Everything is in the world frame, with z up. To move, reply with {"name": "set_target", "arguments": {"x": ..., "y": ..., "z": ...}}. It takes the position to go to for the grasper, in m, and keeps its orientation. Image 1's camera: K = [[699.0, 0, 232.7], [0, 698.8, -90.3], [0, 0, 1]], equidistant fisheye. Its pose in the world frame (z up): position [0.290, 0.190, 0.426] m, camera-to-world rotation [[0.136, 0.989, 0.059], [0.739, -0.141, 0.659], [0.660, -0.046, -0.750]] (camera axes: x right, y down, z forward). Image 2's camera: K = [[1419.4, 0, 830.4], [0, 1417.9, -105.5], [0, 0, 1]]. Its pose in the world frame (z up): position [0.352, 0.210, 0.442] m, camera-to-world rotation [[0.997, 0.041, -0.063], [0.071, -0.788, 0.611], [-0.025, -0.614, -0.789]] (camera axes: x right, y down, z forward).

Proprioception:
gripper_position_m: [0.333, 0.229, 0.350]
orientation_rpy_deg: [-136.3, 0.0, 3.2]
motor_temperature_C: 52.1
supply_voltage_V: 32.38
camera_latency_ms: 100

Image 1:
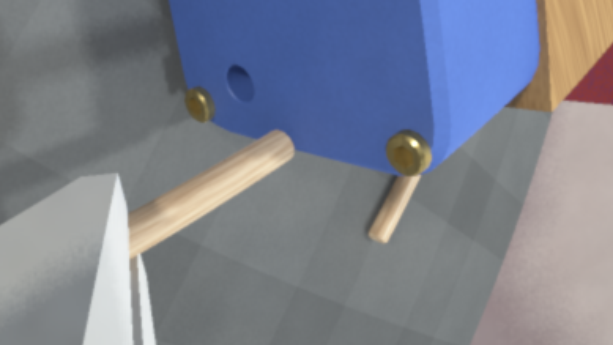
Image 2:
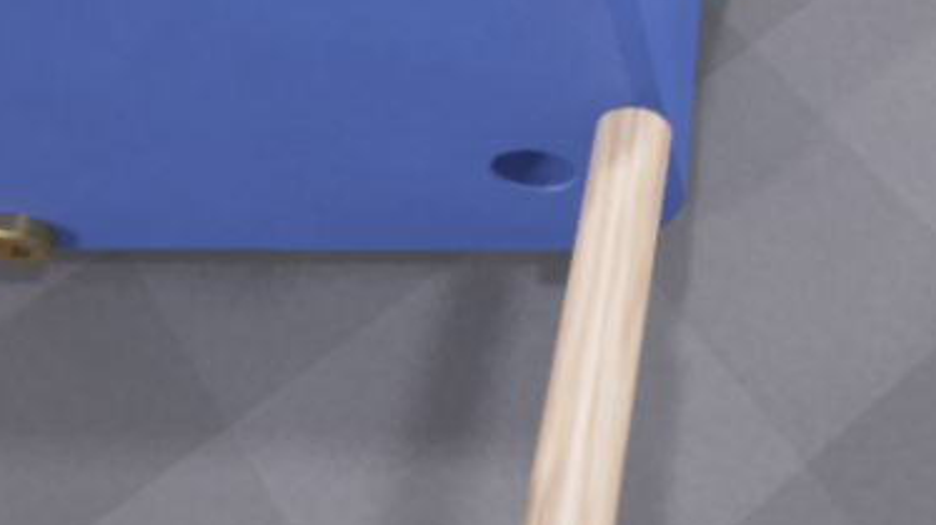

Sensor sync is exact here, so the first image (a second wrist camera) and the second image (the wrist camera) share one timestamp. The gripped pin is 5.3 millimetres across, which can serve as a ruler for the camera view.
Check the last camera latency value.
100 ms

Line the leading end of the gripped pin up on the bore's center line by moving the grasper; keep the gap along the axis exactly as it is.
{"name": "set_target", "arguments": {"x": 0.324, "y": 0.229, "z": 0.342}}
